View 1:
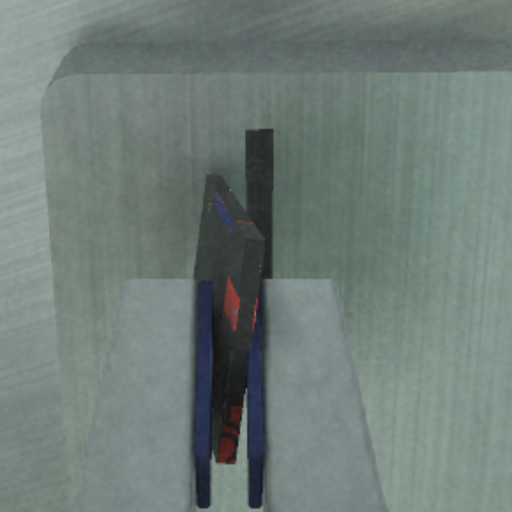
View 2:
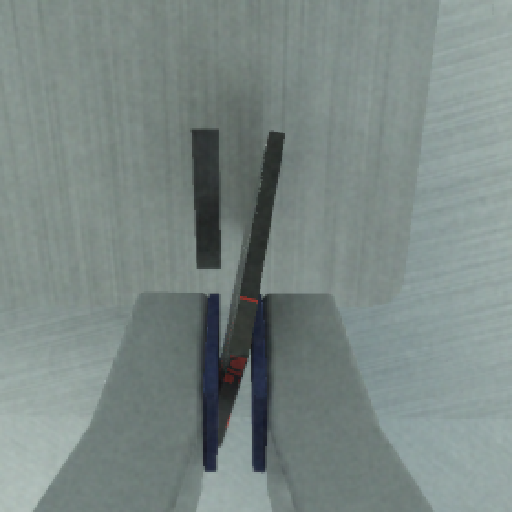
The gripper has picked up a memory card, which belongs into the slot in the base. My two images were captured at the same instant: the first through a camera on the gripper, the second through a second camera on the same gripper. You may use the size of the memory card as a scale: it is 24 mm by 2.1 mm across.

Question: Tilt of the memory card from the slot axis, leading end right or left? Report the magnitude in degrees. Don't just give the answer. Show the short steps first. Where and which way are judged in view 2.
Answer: Leading end at (263, 187)
30 mm back along its center line: (227, 389)
If it were straight, that would be at (268, 356)
The difference has a component of 40.1 px left
At about 8.83 px/mm, that's 40.1 / 8.83 = 4.5 mm
Its rear end leans asin(4.5 / 30) = 9° that way, so its leading end points right
Answer: Right, 9°
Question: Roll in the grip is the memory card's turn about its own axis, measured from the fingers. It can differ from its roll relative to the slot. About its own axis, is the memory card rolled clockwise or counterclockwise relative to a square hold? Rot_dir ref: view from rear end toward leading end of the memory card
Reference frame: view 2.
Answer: Clockwise
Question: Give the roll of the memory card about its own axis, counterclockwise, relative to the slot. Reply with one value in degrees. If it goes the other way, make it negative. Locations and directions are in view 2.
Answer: -9
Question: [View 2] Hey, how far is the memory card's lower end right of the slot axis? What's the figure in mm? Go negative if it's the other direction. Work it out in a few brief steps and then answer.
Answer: Leading end at (263, 187), slot at (207, 202)
Gap along the axis ≈ 3.1 mm
Pushed straight in, it lands at (262, 173)
Its miss has a component of 55.5 px right
Scale that way ≈ 7.11 px/mm
Offset = 55.5 / 7.11 = 7.8 mm
Answer: 7.8
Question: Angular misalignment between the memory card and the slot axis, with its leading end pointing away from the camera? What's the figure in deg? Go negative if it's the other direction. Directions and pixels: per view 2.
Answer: -13
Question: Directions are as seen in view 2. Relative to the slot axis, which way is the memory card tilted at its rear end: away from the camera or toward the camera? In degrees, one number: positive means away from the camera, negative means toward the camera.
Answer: 13
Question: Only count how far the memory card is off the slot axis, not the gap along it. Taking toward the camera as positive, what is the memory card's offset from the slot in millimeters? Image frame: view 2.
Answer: 5.3 mm
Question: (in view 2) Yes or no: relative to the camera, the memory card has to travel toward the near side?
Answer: No
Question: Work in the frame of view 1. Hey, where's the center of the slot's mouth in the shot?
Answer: (259, 215)
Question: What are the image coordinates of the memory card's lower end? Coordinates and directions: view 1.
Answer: (202, 260)
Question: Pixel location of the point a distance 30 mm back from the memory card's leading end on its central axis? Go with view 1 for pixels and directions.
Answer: (237, 345)
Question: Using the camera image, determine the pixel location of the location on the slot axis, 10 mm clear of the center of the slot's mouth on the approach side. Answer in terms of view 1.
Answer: (261, 251)
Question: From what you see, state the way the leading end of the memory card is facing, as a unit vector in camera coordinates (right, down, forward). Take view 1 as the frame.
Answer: [-0.15, -0.08, 0.99]
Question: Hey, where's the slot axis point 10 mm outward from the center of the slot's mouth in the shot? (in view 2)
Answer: (205, 250)
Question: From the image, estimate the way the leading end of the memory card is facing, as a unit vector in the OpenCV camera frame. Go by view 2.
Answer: [0.17, -0.73, 0.67]
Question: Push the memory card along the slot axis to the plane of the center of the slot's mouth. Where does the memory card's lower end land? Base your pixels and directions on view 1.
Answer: (203, 249)
